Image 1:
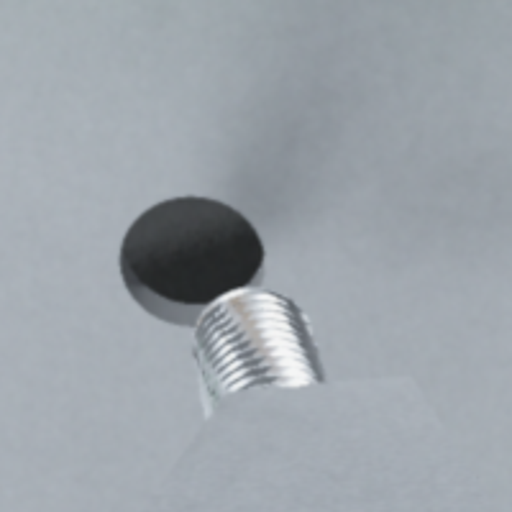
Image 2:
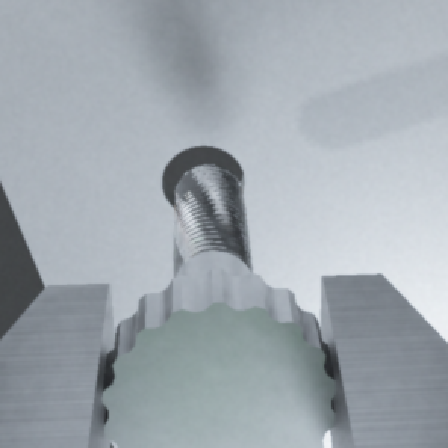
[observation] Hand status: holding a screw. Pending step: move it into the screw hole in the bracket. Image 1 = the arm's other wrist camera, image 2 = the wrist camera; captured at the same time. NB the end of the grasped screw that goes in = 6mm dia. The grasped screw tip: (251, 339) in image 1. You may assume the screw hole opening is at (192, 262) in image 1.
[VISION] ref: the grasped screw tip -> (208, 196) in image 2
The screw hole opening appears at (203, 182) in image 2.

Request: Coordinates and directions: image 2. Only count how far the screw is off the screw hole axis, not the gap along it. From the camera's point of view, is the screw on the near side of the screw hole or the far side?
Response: The near side.
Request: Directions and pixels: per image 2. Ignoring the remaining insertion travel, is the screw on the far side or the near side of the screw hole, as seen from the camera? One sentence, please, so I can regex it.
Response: It is on the near side.
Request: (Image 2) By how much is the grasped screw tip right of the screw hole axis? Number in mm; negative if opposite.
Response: 0.4
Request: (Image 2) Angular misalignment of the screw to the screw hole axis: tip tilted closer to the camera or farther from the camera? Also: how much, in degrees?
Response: 7 degrees farther
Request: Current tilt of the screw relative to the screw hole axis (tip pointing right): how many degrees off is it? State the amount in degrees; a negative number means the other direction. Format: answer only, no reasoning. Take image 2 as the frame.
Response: -1
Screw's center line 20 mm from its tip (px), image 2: (214, 298)
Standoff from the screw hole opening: 8.3 mm
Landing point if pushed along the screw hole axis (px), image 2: (207, 151)
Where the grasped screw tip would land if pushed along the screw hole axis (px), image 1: (254, 266)
